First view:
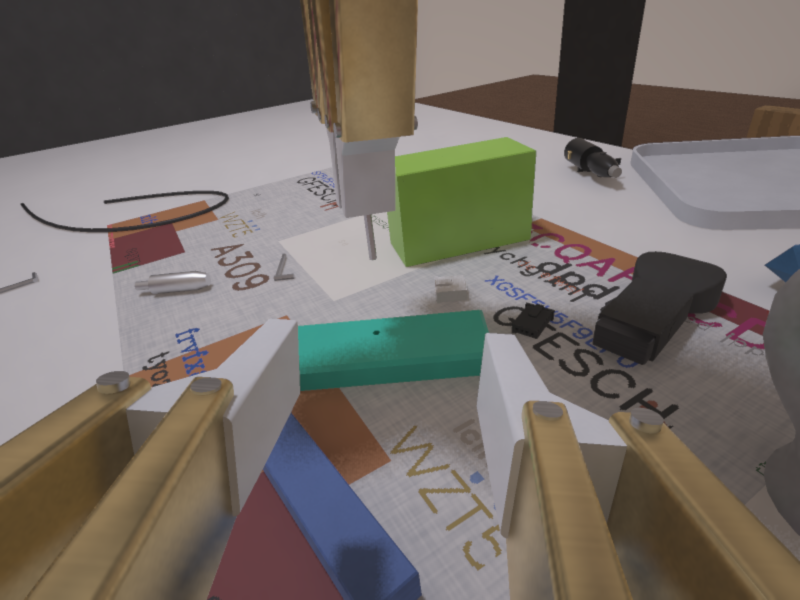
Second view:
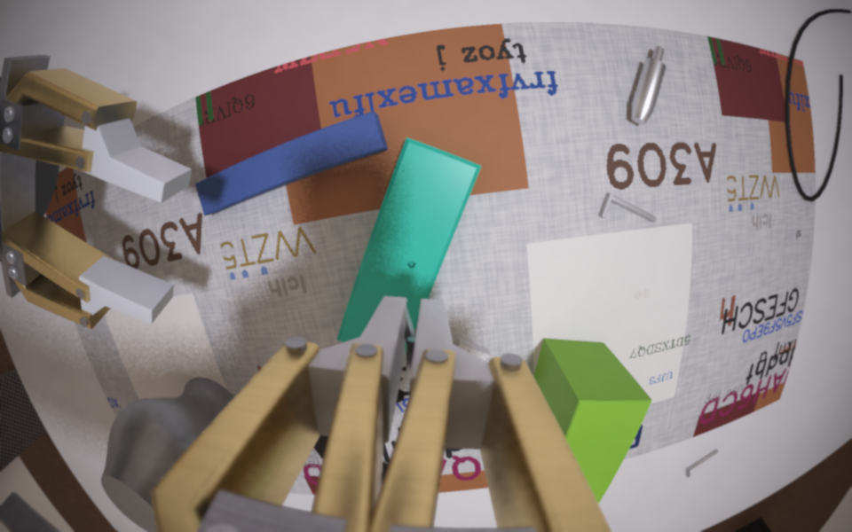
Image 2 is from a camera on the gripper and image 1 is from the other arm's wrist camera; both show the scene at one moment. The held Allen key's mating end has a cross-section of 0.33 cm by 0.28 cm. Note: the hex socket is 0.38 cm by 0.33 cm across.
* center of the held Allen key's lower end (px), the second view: (399, 299)
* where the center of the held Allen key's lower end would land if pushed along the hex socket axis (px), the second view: (408, 270)
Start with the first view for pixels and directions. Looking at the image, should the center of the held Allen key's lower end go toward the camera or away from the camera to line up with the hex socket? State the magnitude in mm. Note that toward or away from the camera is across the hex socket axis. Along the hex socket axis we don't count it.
0.6 mm away
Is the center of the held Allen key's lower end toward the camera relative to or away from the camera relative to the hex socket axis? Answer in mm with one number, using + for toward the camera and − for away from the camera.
0.6
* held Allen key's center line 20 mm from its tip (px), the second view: (407, 326)
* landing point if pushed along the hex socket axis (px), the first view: (383, 332)
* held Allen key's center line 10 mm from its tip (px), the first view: (370, 235)
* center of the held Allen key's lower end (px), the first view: (373, 259)
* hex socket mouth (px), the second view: (411, 264)
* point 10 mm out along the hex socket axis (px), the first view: (373, 315)
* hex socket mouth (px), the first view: (376, 332)
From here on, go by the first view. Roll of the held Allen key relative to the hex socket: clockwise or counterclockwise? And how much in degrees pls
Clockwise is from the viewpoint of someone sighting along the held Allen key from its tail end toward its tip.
Can't tell exactly from this view: probably between 4° counterclockwise and 37° counterclockwise. I'd look again from closer, or from another side.
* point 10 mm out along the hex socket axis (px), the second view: (409, 270)
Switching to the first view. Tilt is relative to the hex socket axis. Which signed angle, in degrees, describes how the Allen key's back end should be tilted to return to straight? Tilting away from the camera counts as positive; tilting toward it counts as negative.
-13°
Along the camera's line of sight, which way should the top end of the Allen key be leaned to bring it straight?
Toward the camera
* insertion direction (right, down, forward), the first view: [0.09, 0.83, 0.54]
